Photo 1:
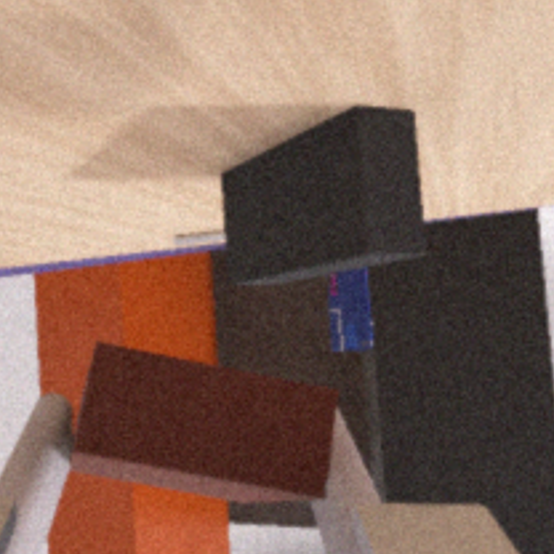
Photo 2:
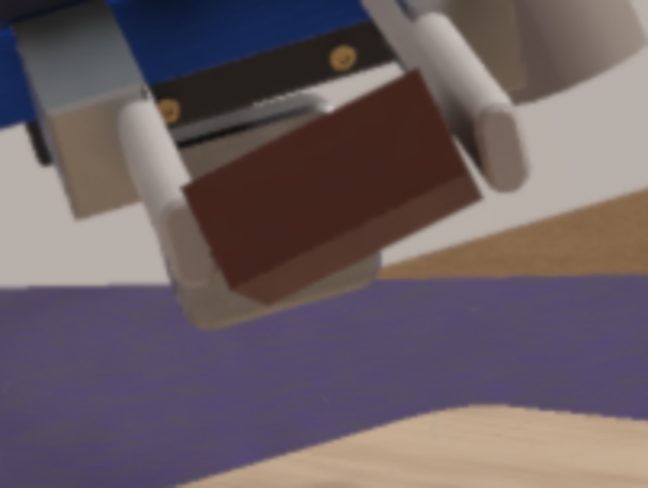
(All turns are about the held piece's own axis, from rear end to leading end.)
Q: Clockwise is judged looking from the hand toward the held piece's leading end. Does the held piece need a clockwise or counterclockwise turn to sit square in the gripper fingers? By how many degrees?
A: counterclockwise, 9°
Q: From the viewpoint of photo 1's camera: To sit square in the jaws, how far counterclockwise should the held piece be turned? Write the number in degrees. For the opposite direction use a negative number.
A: 9
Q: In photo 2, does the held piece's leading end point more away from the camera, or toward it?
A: toward
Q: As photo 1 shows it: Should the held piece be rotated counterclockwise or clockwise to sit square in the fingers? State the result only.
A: counterclockwise
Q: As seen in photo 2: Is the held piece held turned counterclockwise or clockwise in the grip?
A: counterclockwise
